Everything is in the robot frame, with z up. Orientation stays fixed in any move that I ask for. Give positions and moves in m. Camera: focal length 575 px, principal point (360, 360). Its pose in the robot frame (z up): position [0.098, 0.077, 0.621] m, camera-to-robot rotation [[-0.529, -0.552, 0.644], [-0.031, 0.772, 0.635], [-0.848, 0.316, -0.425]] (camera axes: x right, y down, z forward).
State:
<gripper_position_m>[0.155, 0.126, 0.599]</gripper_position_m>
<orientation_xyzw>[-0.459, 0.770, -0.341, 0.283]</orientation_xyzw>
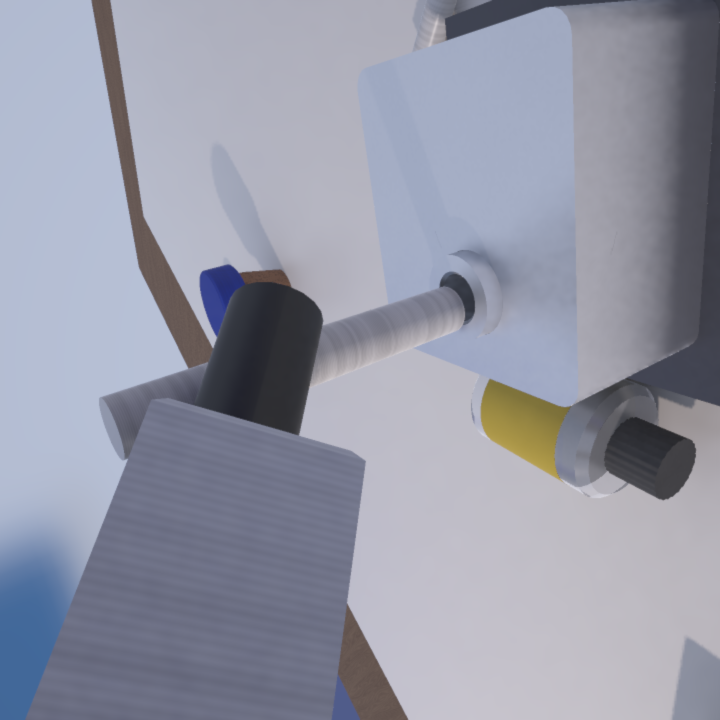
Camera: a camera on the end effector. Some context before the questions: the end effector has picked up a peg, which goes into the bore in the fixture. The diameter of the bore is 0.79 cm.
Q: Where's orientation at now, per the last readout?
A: [-0.459, 0.770, -0.341, 0.283]
